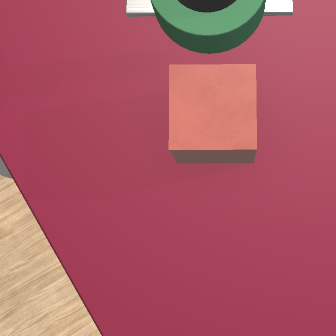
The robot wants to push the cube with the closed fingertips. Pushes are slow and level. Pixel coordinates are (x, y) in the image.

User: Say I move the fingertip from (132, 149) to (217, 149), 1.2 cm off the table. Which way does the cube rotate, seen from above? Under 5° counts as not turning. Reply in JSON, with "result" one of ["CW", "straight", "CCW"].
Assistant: {"result": "CCW"}
